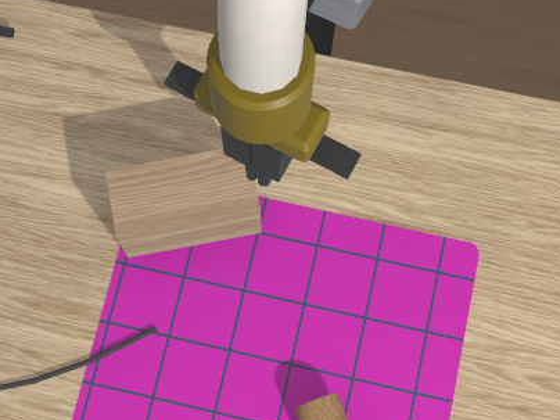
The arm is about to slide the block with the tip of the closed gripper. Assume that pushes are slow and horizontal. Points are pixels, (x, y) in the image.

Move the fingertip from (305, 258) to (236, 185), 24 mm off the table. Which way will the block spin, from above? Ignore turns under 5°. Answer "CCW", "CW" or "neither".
CCW
